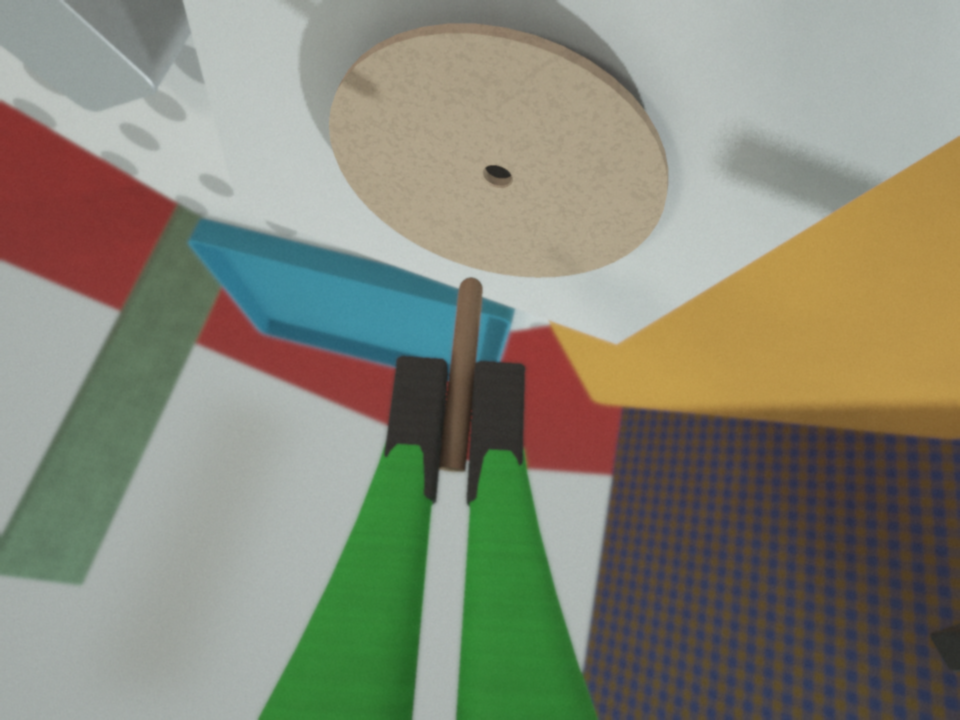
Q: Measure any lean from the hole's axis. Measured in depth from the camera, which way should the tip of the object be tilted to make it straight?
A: Toward the camera

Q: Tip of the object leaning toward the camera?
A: No

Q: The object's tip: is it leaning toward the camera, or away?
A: away

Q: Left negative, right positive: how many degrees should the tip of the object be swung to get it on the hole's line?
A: 8°

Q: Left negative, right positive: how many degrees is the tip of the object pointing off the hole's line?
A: -8°

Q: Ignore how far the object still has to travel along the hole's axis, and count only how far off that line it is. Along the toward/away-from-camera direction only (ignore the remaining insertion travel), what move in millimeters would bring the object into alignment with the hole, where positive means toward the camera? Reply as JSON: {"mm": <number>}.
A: {"mm": -2.3}

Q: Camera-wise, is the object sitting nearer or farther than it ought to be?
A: nearer

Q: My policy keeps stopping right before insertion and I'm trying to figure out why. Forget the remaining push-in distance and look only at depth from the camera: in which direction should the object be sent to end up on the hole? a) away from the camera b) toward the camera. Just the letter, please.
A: a

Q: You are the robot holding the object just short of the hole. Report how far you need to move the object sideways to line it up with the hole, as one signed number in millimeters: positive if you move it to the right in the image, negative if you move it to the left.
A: -0.8 mm

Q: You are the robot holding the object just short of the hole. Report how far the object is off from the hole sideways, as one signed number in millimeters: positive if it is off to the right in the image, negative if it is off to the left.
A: +0.8 mm
